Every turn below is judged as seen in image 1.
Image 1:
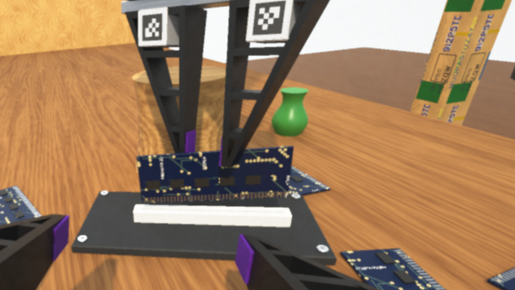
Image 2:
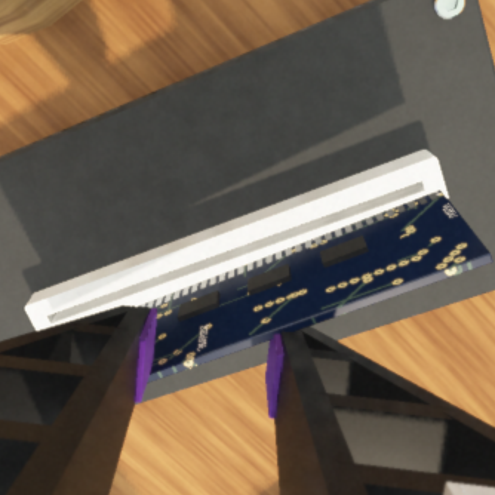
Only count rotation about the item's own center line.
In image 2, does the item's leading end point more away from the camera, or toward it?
Away
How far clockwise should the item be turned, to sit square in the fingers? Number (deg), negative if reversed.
30
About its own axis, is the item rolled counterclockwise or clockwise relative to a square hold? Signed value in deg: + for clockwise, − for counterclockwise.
-30
